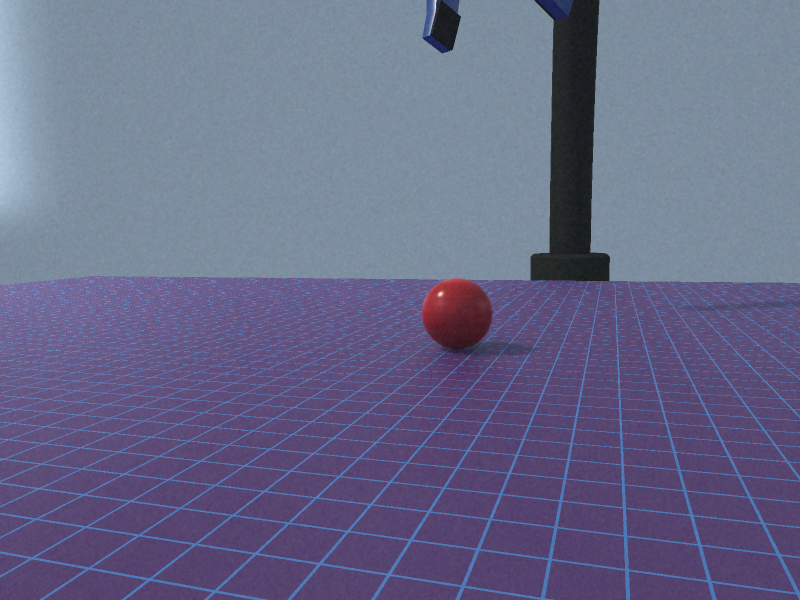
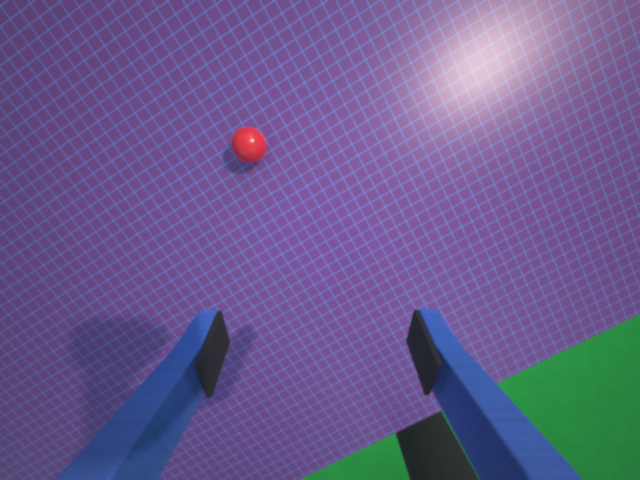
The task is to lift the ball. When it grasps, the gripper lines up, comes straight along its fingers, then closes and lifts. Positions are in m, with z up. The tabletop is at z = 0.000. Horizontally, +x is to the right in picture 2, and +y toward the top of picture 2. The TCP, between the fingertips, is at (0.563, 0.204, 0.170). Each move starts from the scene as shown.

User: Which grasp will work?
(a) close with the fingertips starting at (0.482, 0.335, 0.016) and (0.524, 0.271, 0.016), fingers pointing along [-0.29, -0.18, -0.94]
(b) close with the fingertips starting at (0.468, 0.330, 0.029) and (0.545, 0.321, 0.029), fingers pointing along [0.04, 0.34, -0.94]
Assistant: (a)
